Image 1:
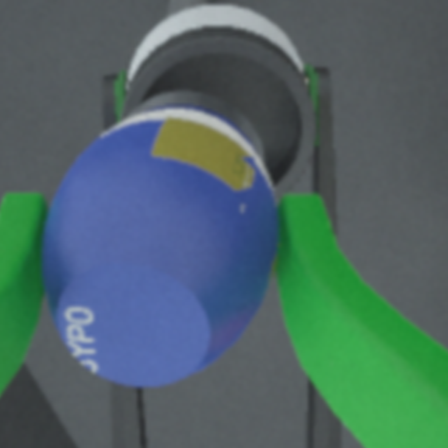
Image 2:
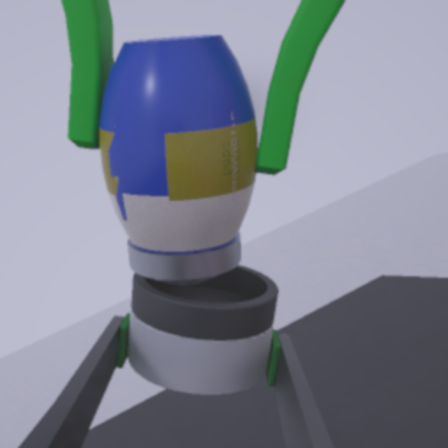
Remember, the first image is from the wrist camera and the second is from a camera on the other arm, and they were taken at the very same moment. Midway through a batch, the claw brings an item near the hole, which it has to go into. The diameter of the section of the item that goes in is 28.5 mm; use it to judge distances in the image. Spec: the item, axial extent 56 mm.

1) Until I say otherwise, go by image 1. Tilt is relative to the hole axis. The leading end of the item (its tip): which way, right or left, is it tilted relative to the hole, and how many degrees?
Right, 8°

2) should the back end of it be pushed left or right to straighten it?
right

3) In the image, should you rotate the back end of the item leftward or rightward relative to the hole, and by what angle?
Rightward, 8°

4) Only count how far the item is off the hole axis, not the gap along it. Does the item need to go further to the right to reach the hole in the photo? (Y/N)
Y

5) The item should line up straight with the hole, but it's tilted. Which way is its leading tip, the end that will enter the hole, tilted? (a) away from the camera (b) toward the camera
b

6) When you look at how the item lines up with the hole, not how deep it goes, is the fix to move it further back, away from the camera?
No

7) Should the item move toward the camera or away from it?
toward
